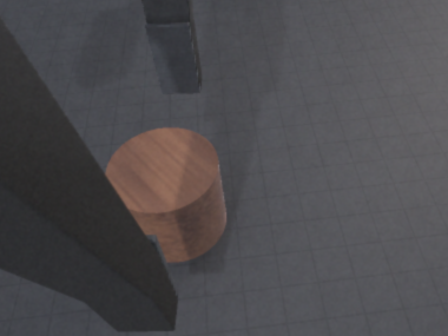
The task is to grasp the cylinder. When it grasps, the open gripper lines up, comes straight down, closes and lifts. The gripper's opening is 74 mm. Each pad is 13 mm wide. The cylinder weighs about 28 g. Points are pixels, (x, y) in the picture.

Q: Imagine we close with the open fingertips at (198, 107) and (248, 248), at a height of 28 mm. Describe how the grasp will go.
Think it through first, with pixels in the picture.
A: Way in: clear.
The fingers overlap it by 6 mm from their tips.
They only catch its edge, so the first finger pushes it aside.
Answer: A finger catches its edge, and pushes it aside.
